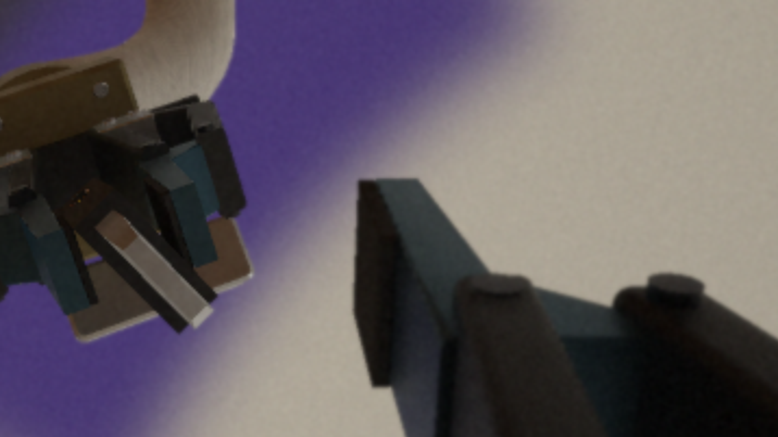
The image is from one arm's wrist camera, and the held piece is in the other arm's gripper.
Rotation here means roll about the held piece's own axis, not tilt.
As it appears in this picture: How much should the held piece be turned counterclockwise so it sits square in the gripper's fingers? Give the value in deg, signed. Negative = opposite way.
-25
